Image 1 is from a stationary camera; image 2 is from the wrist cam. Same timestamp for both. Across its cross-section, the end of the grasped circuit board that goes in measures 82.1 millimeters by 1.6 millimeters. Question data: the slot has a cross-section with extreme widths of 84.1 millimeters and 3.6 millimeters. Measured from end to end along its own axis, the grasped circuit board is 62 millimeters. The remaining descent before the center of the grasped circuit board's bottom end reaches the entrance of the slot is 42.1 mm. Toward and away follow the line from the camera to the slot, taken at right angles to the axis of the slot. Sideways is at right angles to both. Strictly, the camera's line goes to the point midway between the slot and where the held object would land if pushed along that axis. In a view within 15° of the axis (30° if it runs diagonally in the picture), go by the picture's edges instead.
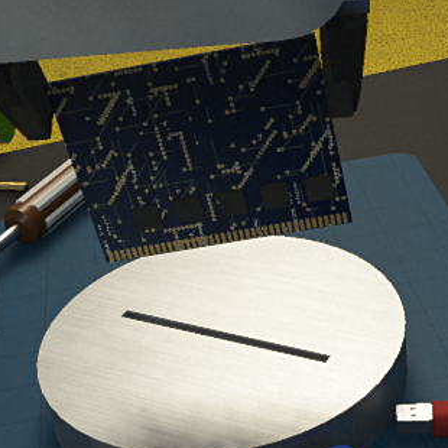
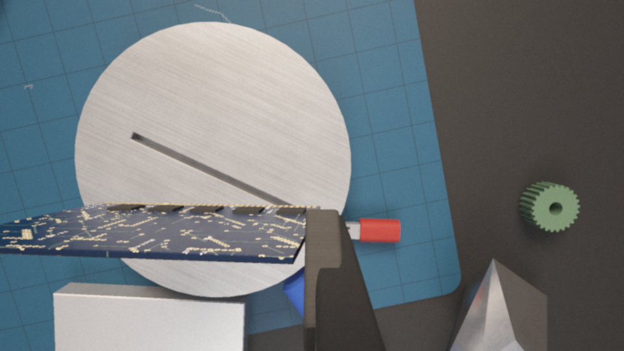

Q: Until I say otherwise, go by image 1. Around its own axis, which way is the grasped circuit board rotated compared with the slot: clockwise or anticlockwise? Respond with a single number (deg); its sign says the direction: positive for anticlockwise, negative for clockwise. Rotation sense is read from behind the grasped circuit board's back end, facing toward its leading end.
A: 25
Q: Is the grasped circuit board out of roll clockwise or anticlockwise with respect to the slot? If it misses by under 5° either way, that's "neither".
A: Anticlockwise
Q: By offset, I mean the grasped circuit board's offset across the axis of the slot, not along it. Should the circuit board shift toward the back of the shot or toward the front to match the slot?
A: Toward the back
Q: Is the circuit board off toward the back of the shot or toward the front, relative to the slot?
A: Toward the front
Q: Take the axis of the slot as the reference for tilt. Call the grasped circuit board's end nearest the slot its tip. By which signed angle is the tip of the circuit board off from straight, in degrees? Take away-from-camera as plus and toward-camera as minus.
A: -4°
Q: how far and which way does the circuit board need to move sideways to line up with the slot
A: 7.7 mm left
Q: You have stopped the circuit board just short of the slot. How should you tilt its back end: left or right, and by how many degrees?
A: Right, 5°
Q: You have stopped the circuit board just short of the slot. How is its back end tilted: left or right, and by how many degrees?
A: Left, 5°
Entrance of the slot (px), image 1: [221, 335]
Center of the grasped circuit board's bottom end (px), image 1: [228, 242]
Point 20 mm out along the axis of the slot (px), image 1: [212, 288]
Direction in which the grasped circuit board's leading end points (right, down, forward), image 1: [0.19, 0.83, 0.53]
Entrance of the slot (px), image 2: [213, 173]
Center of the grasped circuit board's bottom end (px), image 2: [208, 206]
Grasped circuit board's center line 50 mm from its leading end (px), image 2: [126, 239]
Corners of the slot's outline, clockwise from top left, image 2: [133, 132], [295, 206], [292, 213], [130, 139]
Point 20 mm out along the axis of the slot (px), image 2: [201, 178]
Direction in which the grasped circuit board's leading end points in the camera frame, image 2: [0.11, -0.07, 0.99]
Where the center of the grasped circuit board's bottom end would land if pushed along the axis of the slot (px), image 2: [233, 188]
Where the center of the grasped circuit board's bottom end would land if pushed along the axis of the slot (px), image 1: [245, 345]
